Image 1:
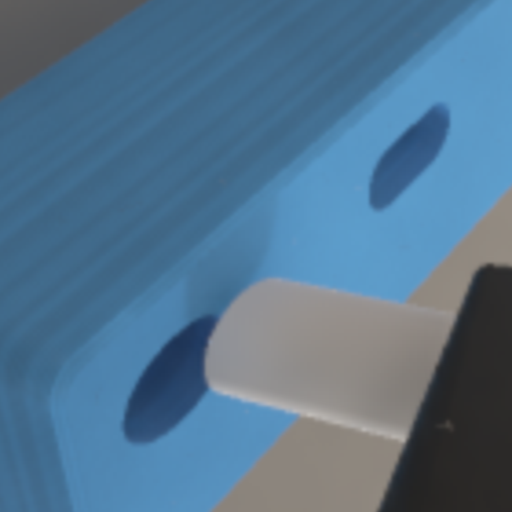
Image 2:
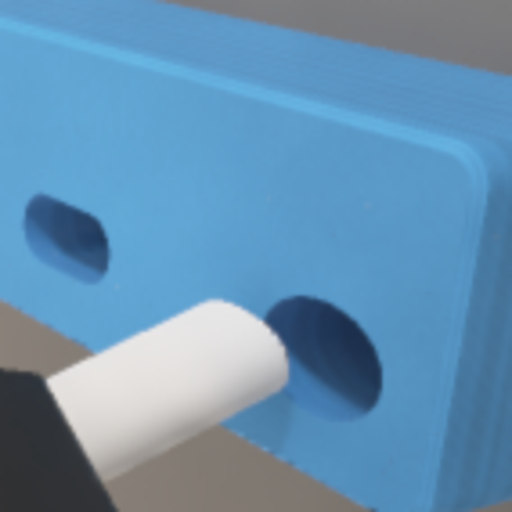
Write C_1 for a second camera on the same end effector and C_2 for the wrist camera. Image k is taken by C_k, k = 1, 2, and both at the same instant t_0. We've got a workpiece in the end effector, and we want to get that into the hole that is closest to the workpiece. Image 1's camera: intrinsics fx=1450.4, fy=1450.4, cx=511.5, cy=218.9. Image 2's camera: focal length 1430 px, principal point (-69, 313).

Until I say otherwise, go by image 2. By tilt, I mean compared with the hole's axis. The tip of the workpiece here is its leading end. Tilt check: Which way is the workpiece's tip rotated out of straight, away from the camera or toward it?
The tip is rotated 7° toward the camera.

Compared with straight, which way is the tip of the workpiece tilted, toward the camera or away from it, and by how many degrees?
Toward the camera, 7°

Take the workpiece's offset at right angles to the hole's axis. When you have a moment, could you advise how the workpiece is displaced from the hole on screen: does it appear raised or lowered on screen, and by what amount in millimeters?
Raised, 2 mm

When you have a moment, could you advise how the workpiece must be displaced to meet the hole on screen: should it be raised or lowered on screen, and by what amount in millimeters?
Lowered, 2 mm

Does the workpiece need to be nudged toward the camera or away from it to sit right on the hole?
Toward it

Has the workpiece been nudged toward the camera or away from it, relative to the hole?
Away from it

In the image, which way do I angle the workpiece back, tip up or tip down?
Tip down

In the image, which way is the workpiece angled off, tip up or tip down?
Tip up

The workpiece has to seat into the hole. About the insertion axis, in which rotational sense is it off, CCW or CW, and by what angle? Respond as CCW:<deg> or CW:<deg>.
CCW:5
